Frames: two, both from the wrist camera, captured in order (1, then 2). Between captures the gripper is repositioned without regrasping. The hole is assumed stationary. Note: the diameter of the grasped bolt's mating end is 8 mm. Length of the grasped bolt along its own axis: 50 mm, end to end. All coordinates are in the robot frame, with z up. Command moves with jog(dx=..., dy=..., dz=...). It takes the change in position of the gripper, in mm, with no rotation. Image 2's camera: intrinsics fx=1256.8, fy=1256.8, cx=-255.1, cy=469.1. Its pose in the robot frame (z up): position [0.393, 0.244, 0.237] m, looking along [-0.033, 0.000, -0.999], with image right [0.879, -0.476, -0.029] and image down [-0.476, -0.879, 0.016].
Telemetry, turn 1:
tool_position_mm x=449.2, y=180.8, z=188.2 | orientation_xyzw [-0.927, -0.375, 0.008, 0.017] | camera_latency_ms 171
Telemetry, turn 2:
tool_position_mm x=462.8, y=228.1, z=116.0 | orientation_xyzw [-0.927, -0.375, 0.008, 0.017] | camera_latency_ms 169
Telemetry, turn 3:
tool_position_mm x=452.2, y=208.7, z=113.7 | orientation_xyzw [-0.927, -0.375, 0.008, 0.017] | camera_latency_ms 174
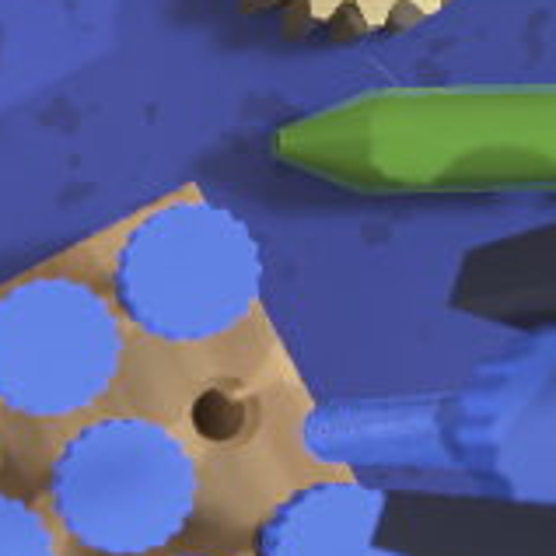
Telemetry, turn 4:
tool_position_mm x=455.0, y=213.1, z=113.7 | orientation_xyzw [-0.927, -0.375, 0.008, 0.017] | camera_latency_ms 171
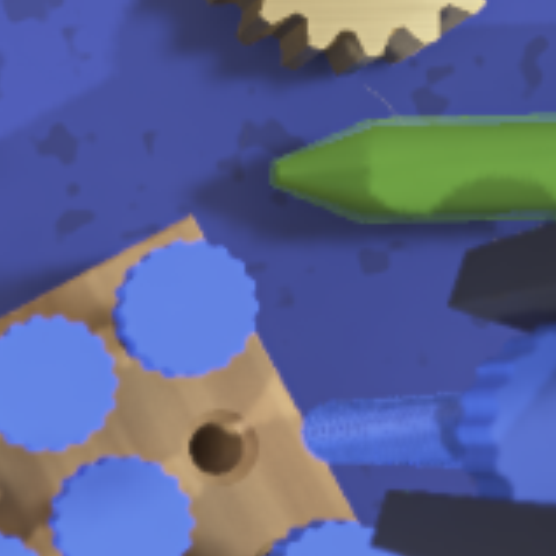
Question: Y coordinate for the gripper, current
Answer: 213.1

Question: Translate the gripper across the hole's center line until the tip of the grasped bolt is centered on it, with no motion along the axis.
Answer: jog(dx=-2.4, dy=-1.0, dz=0.0)

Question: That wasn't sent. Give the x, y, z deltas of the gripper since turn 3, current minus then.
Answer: x=2.8, y=4.4, z=0.0
